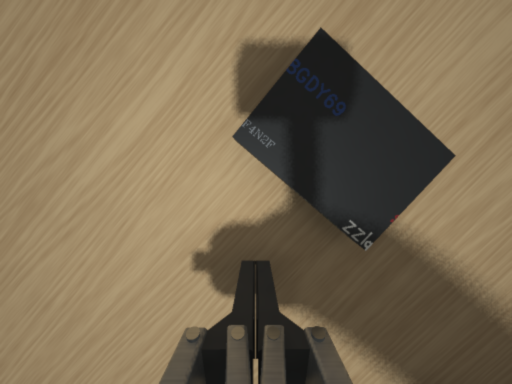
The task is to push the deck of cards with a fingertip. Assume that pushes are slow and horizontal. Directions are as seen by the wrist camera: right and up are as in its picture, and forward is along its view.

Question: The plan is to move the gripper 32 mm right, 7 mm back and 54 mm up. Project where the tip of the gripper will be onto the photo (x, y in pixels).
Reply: (318, 177)

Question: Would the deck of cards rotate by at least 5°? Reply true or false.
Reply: false
